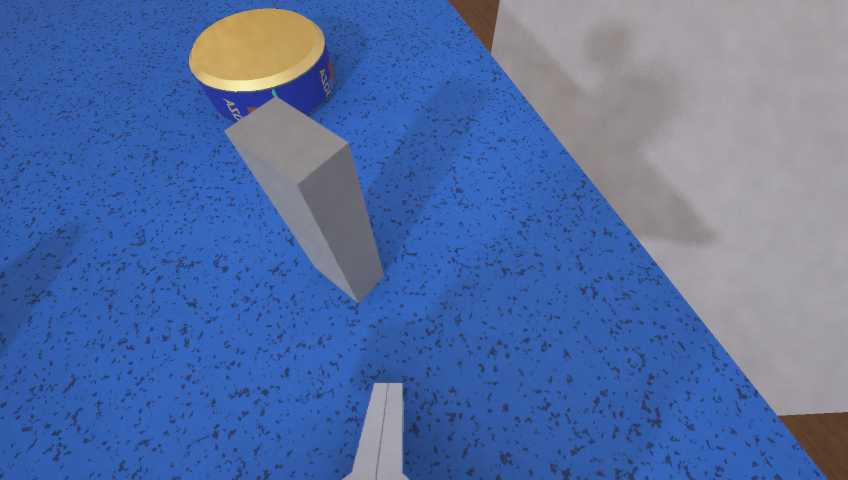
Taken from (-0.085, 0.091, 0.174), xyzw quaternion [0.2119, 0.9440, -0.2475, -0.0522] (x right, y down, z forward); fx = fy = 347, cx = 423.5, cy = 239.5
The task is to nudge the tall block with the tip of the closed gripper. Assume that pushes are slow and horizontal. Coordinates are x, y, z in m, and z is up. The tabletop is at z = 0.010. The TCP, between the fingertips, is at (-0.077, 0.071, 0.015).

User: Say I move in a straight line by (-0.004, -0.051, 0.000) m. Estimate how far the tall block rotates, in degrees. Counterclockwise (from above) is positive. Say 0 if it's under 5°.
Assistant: 0

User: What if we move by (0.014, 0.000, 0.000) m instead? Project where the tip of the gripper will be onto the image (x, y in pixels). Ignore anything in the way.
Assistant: (356, 410)

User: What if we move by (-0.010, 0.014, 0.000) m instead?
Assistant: (423, 416)
